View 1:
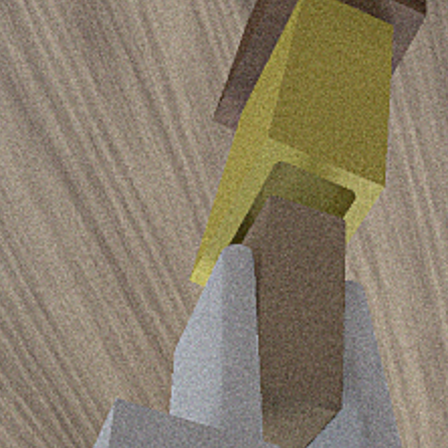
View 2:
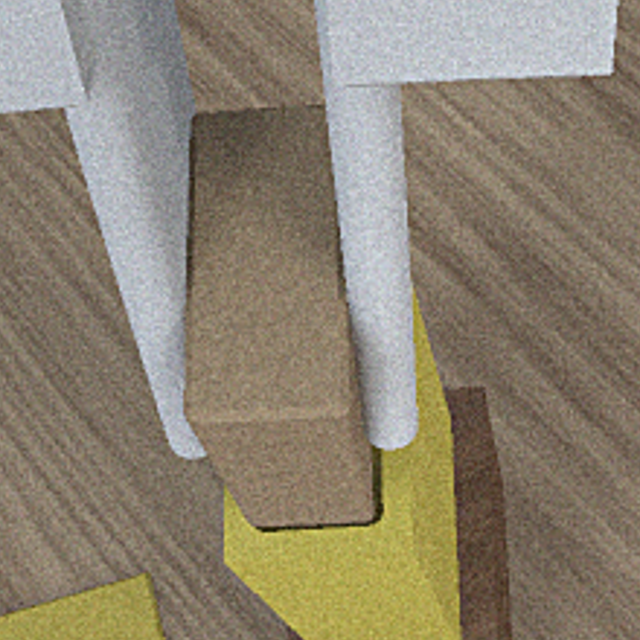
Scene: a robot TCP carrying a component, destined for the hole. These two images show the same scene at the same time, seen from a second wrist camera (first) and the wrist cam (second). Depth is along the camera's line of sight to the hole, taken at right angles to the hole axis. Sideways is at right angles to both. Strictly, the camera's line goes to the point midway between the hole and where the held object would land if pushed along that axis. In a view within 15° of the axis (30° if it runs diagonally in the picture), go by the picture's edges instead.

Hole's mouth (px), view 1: [281, 237]
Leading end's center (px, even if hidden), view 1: [274, 259]
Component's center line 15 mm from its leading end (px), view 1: [266, 346]
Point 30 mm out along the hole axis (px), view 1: [245, 403]
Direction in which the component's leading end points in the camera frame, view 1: [0.11, -0.50, 0.86]
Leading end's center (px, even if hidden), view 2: [307, 397]
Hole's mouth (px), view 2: [315, 400]
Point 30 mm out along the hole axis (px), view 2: [234, 245]
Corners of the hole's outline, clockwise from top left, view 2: [254, 286], [377, 275], [383, 524], [251, 533]
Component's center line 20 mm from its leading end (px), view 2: [281, 309]
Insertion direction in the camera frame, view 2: [0.14, 0.37, 0.92]
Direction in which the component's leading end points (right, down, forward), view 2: [0.04, 0.33, 0.94]
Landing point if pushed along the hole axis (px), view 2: [315, 411]
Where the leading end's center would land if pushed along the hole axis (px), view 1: [278, 242]

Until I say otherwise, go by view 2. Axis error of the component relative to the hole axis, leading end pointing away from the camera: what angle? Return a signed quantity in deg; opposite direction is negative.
5

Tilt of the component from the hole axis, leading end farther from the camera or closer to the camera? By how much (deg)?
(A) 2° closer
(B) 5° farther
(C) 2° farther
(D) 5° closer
B

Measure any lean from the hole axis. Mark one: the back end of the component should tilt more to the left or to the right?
left

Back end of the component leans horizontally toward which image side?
Right

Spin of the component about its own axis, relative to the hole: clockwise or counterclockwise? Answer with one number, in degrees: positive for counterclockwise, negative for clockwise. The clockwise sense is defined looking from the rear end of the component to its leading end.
0

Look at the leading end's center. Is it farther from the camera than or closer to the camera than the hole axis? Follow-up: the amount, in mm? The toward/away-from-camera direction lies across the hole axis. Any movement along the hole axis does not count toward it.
1.0 mm closer

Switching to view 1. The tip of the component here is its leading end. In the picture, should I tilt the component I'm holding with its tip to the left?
No

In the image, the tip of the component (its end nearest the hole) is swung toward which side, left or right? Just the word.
left
